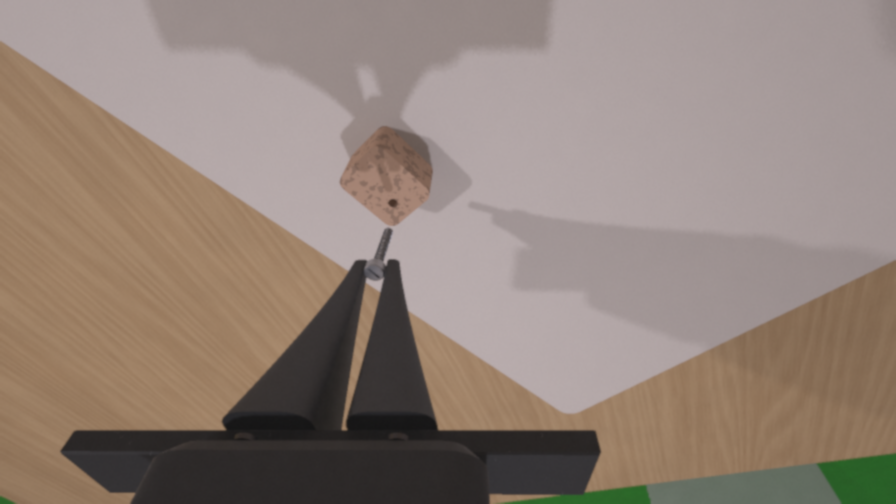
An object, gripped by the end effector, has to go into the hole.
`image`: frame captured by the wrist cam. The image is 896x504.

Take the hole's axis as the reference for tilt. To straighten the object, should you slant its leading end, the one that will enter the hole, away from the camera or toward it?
toward

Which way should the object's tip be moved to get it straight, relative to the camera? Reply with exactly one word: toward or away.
toward

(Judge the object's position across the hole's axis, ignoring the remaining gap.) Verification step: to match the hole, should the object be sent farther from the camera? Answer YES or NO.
NO

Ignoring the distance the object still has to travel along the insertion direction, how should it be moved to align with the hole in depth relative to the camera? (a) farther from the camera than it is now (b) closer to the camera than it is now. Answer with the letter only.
b

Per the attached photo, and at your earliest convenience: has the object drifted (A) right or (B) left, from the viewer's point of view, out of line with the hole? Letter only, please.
A

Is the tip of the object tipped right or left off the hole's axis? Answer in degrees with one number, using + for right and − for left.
3

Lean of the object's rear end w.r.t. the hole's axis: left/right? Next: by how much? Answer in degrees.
Left, 3 degrees
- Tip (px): (388, 231)
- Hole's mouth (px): (393, 203)
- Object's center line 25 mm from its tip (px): (376, 267)
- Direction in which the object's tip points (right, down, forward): [0.08, -0.57, 0.82]
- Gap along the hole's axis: 18.8 mm
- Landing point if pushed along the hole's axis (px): (394, 207)
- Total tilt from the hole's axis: 3 degrees
